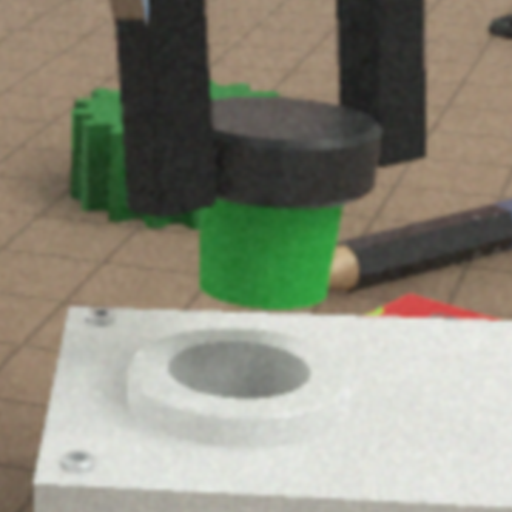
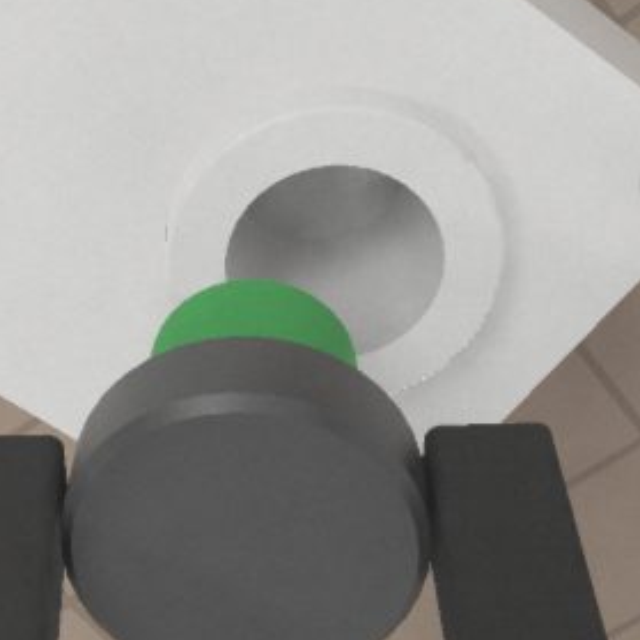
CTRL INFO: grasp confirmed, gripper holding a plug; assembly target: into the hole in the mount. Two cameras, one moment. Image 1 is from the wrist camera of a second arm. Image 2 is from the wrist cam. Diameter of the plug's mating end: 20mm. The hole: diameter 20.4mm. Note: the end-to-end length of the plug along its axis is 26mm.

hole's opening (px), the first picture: (238, 369)
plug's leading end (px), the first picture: (262, 288)
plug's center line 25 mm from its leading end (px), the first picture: (280, 121)
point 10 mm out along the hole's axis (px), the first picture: (242, 305)
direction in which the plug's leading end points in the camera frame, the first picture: [-0.01, 0.92, 0.39]
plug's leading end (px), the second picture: (253, 368)
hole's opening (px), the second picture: (334, 265)
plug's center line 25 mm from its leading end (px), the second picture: (244, 551)
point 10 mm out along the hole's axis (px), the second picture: (344, 320)
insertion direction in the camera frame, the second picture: [-0.01, -0.46, 0.89]
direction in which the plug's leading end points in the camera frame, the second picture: [0.06, -0.48, 0.88]
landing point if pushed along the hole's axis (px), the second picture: (250, 317)
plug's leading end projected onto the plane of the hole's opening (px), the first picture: (258, 345)
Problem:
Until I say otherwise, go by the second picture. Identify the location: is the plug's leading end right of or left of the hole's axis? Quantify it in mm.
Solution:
left, 8.4 mm
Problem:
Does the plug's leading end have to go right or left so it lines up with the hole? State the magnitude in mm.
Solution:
right, 8.4 mm
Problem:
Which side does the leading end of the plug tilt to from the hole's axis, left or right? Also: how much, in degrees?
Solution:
right, 4 deg
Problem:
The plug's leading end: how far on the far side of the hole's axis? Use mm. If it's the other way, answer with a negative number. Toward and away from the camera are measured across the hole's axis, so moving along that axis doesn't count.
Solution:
4.5
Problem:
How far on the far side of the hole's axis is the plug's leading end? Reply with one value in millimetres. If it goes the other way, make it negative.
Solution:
4.5
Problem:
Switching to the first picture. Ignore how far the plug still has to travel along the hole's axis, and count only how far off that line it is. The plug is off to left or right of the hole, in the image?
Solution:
Right
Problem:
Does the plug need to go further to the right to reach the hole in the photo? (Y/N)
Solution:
N
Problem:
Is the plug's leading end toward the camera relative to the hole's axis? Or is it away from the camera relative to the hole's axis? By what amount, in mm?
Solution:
away, 9.2 mm
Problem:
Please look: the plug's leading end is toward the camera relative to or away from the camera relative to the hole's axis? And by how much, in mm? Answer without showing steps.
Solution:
away, 9.2 mm
